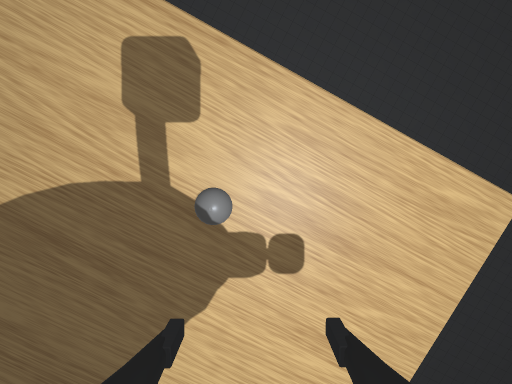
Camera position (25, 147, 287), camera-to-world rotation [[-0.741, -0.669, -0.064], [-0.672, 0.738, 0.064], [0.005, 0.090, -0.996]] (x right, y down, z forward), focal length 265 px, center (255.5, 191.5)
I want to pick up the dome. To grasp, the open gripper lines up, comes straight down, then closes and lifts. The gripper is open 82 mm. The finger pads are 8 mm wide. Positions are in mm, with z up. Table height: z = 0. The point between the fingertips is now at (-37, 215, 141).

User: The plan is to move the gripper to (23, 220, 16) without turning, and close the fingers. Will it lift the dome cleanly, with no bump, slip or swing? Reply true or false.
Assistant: false

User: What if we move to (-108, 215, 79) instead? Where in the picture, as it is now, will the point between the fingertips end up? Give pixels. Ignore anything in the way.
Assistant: (317, 336)

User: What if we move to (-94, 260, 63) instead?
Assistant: (268, 350)

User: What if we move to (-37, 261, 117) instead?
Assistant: (210, 353)

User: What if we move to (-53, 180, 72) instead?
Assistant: (297, 260)
